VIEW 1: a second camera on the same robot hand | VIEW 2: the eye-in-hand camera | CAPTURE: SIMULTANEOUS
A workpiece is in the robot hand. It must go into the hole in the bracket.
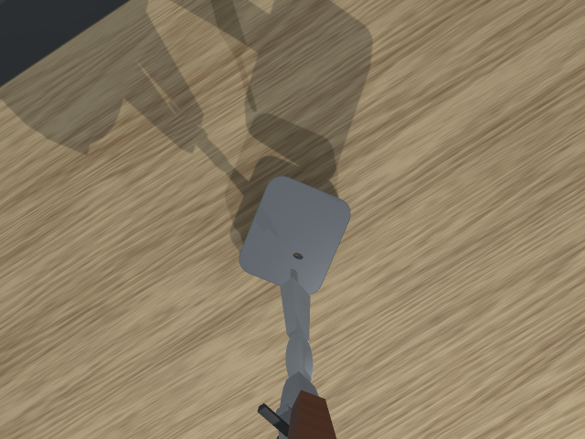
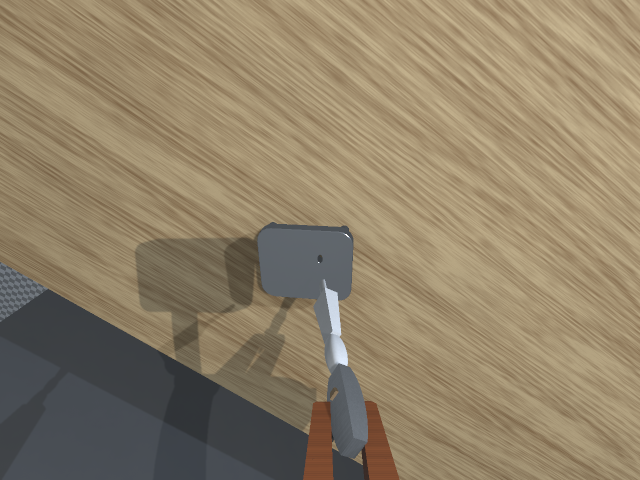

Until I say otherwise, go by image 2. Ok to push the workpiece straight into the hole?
No. Tilt the workpiece's rear end 11° left and 7° to the far side, pivoting on its tip. Turn it 28° counterclockwise, as seen from its rear end. Move the workpiece 3.8 mm left and 0.6 mm to the near side. Then guide it straight in.

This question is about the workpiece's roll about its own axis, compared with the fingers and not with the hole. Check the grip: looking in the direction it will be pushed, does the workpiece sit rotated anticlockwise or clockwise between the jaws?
It sits rotated clockwise between the jaws.

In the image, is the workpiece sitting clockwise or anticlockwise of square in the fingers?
clockwise
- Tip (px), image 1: [294, 272]
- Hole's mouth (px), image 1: [298, 256]
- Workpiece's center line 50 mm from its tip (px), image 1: [299, 357]
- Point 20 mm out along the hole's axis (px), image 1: [300, 266]
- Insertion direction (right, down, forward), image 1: [-0.03, -0.10, 0.99]
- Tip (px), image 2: [322, 283]
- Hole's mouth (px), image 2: [320, 259]
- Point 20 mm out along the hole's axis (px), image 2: [314, 279]
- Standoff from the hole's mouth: 20.4 mm
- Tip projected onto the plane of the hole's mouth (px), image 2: [326, 261]
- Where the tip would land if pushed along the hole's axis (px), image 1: [292, 261]
